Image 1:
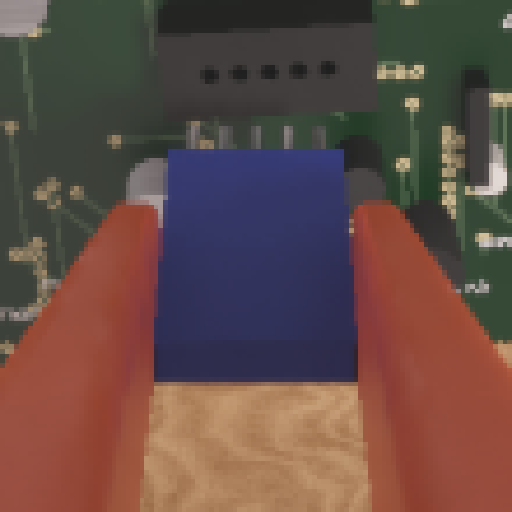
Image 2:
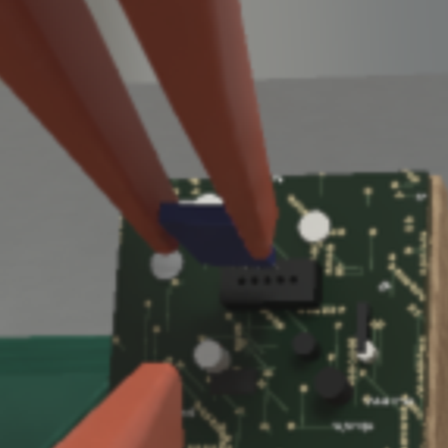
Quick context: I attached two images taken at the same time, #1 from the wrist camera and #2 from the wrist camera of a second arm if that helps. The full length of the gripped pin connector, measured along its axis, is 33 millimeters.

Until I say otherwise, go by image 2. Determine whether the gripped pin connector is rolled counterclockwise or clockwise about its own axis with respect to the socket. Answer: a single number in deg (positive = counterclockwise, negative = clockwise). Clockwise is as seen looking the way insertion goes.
-4
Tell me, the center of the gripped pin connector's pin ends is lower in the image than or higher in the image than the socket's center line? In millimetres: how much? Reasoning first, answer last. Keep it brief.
Tip at (248, 266), socket at (267, 280)
Gap along the axis ≈ 10.1 mm
Pushed straight in, it lands at (261, 280)
Its miss has a component of 0.2 px down in the image
Scale that way ≈ 5.03 px/mm
Offset = 0.2 / 5.03 = 0.0 mm
Answer: 0.0 mm
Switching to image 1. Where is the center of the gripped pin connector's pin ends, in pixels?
(255, 130)
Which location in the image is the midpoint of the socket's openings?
(268, 73)
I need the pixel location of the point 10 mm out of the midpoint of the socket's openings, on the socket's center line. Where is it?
(269, 128)
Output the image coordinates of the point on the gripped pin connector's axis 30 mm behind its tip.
(255, 337)
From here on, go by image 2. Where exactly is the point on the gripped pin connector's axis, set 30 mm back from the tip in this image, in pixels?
(202, 218)
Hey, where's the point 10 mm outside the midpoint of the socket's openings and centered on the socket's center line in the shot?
(254, 266)
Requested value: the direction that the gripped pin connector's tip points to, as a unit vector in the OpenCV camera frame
[0.17, 0.28, 0.94]
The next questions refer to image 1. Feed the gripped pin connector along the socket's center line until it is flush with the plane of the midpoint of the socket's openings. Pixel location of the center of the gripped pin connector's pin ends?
(255, 74)
